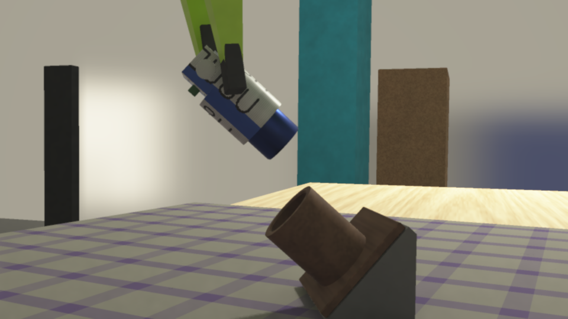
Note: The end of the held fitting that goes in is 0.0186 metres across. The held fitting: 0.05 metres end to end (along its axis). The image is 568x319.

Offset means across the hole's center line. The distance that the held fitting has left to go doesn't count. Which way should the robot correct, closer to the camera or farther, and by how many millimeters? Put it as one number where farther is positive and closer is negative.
-13.6 mm
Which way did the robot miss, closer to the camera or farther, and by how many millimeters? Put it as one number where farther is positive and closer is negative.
+13.6 mm
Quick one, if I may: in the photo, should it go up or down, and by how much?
Down, 19.2 mm
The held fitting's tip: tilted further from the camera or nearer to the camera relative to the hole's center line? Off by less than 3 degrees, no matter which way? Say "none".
none
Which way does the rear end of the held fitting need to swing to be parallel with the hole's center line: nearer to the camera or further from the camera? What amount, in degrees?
0 degrees
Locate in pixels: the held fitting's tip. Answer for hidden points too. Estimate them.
(283, 144)
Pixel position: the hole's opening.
(287, 210)
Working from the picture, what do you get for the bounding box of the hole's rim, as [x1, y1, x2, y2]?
[270, 191, 305, 230]
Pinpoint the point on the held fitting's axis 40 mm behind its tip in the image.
(212, 78)
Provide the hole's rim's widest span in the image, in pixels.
52 px
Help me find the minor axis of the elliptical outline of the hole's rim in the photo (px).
10 px
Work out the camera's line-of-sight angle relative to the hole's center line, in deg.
79 degrees
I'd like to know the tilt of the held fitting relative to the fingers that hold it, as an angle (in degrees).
41 degrees
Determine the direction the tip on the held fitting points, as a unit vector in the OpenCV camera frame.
[0.73, 0.67, 0.12]
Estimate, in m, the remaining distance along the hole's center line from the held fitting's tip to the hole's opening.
0.0177 m
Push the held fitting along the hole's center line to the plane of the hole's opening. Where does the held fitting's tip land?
(314, 172)
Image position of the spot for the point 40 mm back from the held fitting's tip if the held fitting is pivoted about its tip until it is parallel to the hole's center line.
(212, 78)
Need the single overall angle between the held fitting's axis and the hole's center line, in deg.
0 degrees
